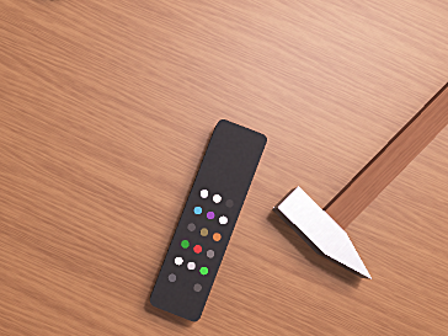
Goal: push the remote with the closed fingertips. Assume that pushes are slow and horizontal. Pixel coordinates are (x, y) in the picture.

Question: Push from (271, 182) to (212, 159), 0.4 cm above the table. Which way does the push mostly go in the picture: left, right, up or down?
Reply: left

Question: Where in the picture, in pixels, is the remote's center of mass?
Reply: (207, 220)

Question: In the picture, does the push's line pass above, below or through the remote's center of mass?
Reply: Above it

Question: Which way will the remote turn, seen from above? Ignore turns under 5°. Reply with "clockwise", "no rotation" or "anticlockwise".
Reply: anticlockwise
